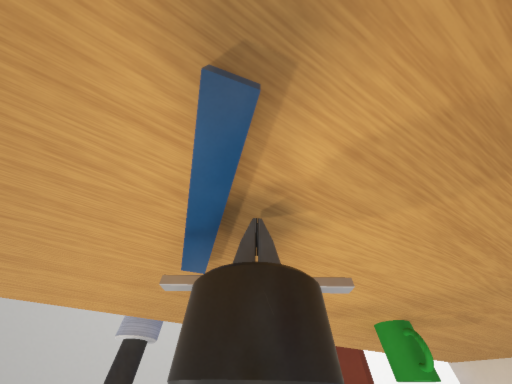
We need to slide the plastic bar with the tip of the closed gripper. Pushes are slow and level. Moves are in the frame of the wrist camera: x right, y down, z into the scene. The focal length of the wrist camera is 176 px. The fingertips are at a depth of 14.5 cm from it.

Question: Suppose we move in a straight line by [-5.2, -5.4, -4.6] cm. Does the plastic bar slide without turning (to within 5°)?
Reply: No.

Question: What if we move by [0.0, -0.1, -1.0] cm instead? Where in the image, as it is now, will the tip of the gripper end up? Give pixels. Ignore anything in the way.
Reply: [257, 221]

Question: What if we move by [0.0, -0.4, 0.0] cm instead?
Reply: [257, 216]

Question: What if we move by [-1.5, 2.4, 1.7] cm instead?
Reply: [240, 244]
